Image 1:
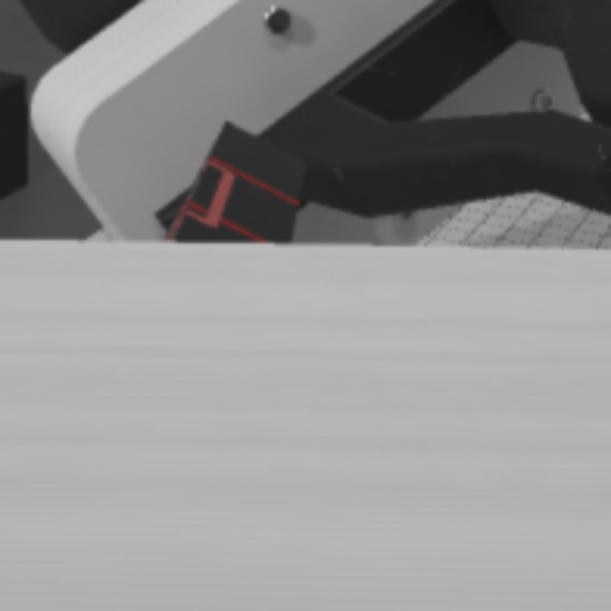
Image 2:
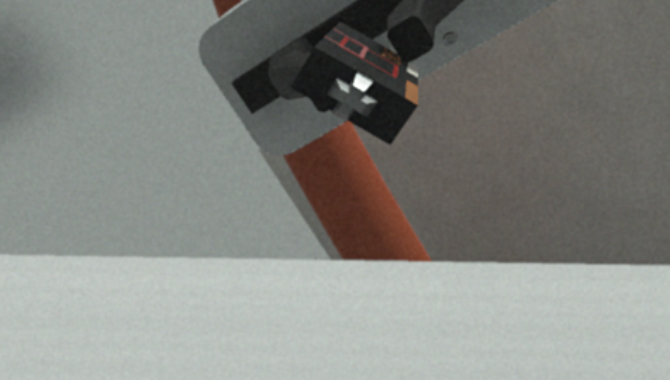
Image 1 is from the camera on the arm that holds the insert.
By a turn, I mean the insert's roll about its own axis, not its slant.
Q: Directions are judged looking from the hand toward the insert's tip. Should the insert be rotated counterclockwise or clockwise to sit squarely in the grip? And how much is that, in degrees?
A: Counterclockwise, 28 deg
